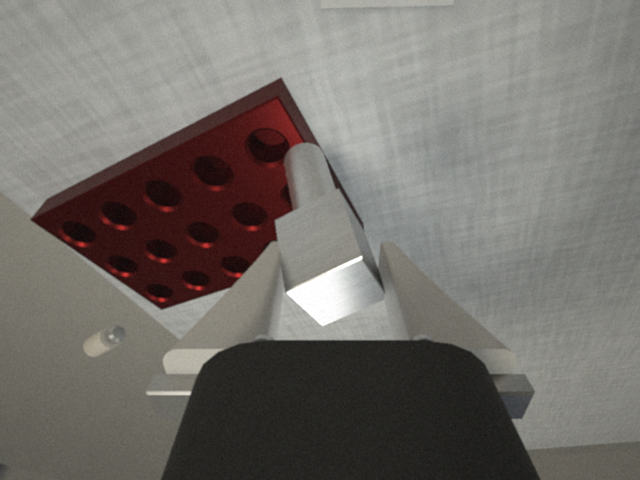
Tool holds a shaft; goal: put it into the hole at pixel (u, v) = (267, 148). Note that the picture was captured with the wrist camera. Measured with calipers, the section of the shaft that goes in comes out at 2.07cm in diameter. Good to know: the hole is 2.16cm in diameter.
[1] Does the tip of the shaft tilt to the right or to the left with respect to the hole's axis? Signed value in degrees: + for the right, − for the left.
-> -10
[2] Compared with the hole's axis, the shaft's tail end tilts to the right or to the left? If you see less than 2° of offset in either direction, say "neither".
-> right
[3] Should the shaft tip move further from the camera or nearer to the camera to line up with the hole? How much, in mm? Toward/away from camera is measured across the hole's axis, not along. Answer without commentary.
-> 9.1 mm further
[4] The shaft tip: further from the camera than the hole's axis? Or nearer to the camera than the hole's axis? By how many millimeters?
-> 9.1 mm nearer
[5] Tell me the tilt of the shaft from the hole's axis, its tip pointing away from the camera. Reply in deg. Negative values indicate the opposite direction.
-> 2
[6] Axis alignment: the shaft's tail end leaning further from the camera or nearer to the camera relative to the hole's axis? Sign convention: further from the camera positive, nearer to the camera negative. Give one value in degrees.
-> -2
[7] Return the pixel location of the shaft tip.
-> (304, 161)
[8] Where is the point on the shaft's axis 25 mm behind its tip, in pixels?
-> (312, 191)
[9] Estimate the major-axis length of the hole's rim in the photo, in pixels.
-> 39
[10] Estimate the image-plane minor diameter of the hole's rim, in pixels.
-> 33
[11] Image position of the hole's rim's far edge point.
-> (266, 164)
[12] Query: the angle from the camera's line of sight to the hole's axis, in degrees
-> 33
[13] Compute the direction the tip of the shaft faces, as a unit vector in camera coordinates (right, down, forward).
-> [-0.18, -0.71, 0.68]
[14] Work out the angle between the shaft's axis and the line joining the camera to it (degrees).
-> 34
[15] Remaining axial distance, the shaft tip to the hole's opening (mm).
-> 20.2 mm
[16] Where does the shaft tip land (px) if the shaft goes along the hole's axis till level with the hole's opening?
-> (305, 139)
